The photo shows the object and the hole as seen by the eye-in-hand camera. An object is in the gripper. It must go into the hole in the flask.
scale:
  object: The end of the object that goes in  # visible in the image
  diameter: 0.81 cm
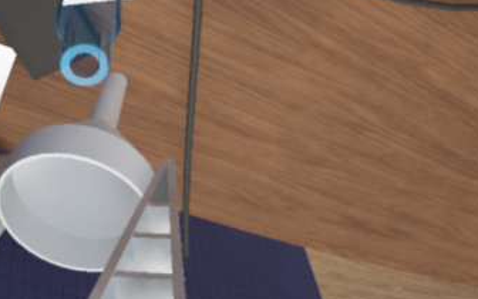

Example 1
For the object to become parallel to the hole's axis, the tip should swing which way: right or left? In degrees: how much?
Left, 11°

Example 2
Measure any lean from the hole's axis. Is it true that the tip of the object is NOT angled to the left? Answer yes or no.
yes

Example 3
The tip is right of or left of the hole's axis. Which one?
Right

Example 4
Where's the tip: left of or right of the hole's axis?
Right

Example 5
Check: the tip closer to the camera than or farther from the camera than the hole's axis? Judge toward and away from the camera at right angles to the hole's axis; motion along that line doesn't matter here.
Farther

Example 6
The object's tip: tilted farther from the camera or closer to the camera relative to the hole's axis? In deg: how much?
Farther, 3°

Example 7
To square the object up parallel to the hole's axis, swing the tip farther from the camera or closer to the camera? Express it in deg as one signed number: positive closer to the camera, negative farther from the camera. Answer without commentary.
3

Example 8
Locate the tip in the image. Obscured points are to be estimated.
x=116, y=81

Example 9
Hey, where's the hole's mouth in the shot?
x=84, y=65

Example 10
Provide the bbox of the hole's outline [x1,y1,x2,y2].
[69, 52, 99, 78]

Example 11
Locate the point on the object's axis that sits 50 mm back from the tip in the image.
x=79, y=199

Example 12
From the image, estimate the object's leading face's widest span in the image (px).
22 px

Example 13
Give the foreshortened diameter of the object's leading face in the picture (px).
18 px

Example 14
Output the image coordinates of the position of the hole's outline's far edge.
x=84, y=78

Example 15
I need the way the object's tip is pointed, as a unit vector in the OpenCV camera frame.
[-0.06, -0.49, 0.87]

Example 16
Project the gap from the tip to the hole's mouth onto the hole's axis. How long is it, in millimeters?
6.1 mm

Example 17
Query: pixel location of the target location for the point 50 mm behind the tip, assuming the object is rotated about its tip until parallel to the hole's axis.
x=119, y=209

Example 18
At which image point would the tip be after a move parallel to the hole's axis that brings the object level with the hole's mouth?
x=116, y=69
